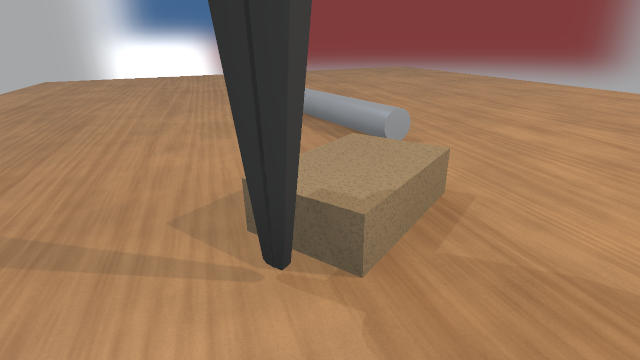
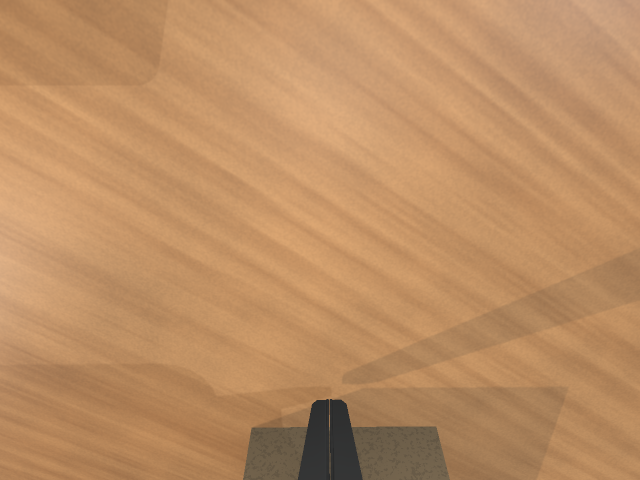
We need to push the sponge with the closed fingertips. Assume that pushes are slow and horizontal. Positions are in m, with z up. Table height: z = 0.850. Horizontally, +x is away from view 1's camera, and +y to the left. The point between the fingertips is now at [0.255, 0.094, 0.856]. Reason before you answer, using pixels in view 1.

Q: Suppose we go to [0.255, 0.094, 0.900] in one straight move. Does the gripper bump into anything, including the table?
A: Path of the gripper's tip: [277, 264] to [268, 146]
Height above the table: 0.006 m to 0.050 m
Nothing is in the way.
Answer: No.
